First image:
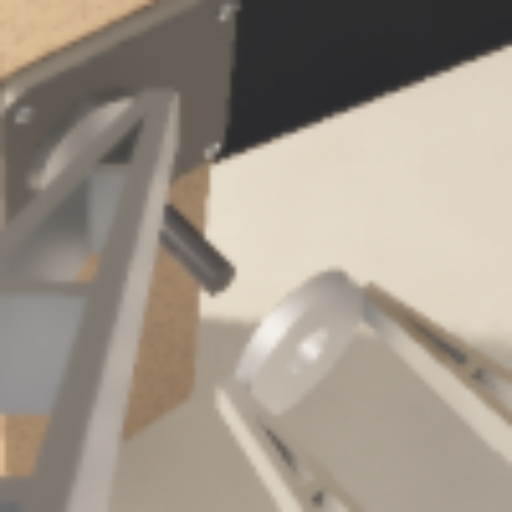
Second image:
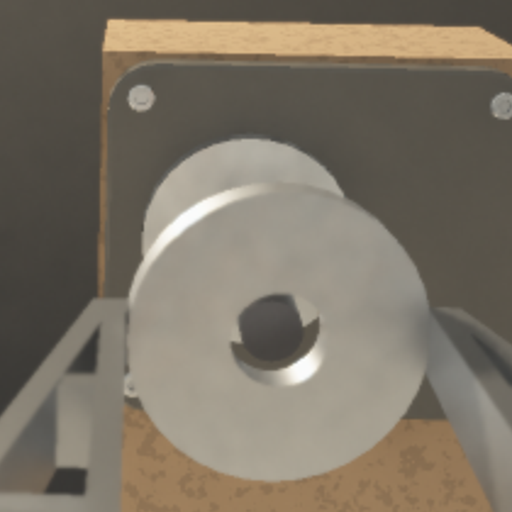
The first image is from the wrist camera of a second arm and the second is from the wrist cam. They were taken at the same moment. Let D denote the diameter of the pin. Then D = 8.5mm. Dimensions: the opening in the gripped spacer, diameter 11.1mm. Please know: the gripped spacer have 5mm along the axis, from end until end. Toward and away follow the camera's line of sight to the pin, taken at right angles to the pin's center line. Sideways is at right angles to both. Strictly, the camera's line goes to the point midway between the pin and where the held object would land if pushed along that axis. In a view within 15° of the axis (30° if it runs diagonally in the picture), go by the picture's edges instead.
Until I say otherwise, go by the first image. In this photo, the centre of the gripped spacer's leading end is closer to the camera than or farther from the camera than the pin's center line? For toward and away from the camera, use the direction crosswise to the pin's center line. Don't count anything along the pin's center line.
Closer
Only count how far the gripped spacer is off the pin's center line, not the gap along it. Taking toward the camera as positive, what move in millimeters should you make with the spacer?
-9.0 mm
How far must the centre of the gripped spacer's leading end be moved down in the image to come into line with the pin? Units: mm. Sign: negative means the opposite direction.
+2.2
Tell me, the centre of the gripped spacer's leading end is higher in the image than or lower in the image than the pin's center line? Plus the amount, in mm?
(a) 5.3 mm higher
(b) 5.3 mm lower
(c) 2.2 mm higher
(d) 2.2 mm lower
c
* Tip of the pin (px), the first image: (221, 281)
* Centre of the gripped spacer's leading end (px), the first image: (291, 336)
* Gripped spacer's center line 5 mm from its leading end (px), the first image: (308, 351)
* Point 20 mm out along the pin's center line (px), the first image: (281, 341)
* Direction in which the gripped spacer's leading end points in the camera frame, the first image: [-0.69, -0.51, 0.52]
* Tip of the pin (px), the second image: (271, 331)
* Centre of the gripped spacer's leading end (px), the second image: (272, 325)
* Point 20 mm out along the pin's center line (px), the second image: (286, 384)
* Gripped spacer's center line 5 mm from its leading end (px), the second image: (279, 340)
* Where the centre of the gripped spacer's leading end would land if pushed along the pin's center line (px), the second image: (256, 267)
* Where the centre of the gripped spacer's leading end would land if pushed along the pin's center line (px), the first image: (215, 261)
